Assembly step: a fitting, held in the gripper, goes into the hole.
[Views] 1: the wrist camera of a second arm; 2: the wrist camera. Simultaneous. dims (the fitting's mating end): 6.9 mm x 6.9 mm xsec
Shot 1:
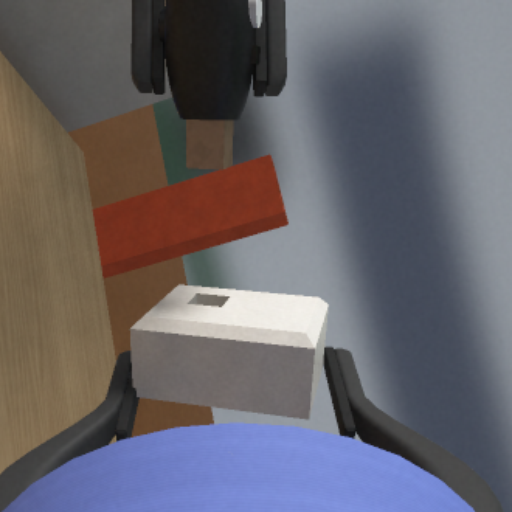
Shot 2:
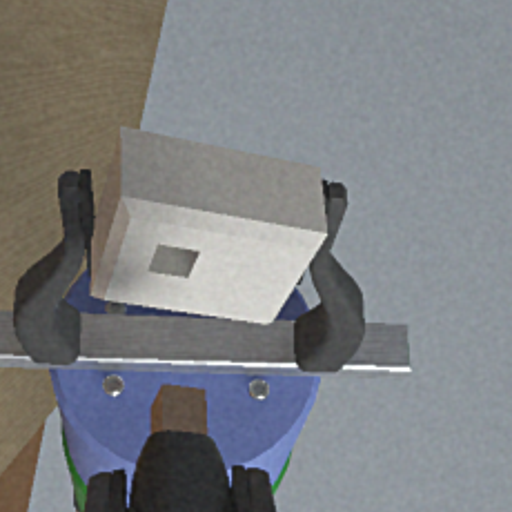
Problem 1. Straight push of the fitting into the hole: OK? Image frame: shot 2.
Yes. It's lined up and straight, so push it straight in.
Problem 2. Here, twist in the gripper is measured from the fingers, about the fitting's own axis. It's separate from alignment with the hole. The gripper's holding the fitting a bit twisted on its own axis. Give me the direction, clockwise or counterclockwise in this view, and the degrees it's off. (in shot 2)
Clockwise, 16°
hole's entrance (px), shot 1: x=209, y=299
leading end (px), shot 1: x=209, y=167
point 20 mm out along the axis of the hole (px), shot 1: x=209, y=197
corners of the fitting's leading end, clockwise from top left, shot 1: x=186, y=168, x=197, y=164, x=232, y=165, x=223, y=170
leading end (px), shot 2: x=177, y=396
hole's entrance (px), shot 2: x=173, y=261
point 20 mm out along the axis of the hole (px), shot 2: x=176, y=366
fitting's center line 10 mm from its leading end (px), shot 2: x=179, y=455
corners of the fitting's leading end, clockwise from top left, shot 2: x=161, y=382, x=205, y=388, x=192, y=410, x=150, y=405
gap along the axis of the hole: 25.4 mm
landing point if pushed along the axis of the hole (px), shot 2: x=173, y=261
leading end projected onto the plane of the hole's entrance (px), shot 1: x=208, y=300
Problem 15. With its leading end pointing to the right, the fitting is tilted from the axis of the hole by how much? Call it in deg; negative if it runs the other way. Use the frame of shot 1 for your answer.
0
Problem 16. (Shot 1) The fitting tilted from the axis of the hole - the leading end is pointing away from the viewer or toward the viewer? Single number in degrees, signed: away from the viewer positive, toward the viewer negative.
0
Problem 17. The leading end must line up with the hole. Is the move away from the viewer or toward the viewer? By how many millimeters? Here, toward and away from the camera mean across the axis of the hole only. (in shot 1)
0.1 mm away
